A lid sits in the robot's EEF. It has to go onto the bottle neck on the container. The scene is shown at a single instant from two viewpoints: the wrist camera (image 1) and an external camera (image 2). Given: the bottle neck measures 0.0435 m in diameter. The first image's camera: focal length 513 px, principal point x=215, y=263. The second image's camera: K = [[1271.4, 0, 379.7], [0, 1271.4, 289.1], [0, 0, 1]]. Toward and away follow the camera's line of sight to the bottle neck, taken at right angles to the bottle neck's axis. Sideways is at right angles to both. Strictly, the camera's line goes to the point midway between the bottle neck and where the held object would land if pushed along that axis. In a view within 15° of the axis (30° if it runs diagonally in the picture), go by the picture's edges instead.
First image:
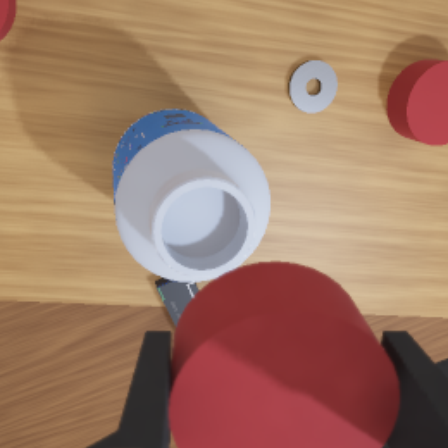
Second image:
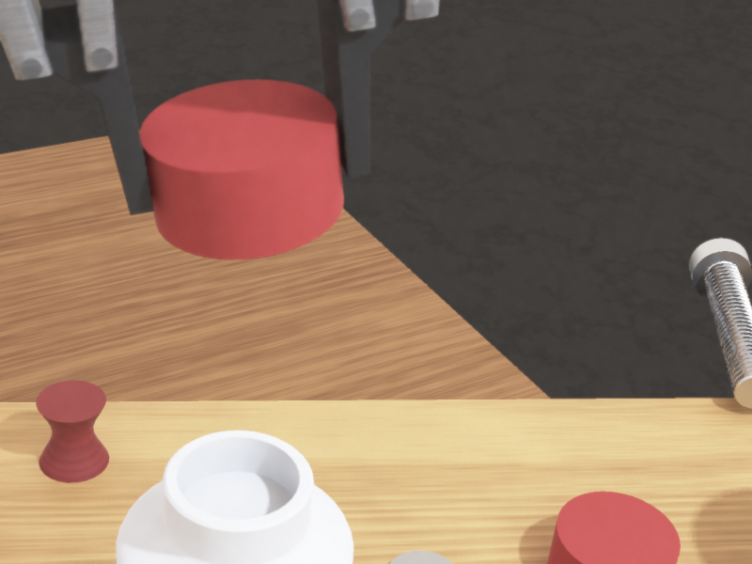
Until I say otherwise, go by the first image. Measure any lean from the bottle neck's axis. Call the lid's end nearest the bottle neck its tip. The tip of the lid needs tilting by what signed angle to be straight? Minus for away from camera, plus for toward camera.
+4.0°

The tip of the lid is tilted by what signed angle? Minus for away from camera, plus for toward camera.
-4.0°

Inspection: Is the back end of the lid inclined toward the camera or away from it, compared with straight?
The back end is inclined 4.0° toward the camera.

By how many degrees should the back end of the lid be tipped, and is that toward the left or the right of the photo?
7.7°, toward the right.

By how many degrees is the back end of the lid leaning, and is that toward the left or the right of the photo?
7.7°, toward the left.

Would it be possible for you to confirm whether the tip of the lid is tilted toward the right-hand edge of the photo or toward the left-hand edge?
It is tilted toward the right-hand edge.
